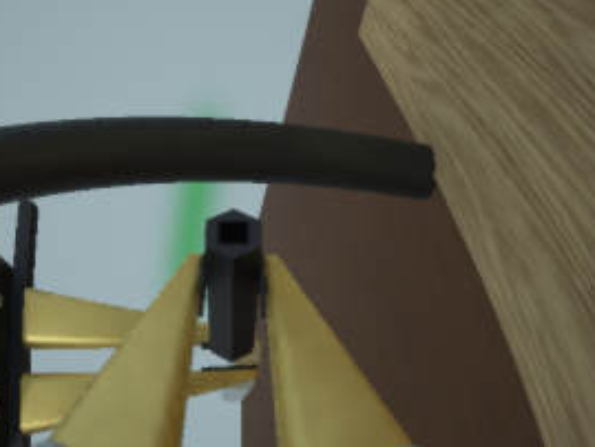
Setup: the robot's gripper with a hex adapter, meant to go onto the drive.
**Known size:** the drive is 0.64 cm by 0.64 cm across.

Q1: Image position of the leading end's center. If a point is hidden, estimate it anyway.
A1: (231,341)
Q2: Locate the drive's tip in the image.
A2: (251,350)
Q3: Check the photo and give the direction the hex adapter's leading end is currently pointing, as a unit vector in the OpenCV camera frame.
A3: [0.01, 0.66, 0.75]
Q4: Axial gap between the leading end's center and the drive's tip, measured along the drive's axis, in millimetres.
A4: Unclear from nearly end-on: roughly 0 to 16 mm. A side view would help.
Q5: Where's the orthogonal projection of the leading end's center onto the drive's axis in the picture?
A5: (253,344)
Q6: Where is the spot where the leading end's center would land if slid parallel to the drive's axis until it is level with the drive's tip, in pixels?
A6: (230,347)
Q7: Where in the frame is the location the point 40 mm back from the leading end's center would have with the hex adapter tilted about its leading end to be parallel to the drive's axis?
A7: (237,312)
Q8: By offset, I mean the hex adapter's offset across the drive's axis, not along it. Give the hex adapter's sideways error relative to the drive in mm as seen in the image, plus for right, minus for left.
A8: -6.4 mm
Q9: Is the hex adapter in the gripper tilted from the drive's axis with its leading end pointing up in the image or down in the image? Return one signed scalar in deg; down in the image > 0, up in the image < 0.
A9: 19
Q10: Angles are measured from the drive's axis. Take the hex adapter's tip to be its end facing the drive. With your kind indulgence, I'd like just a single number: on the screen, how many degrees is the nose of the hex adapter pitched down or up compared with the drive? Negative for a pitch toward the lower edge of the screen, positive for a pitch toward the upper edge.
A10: -19°
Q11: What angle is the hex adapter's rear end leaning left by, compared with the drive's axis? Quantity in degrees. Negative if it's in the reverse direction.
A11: 1
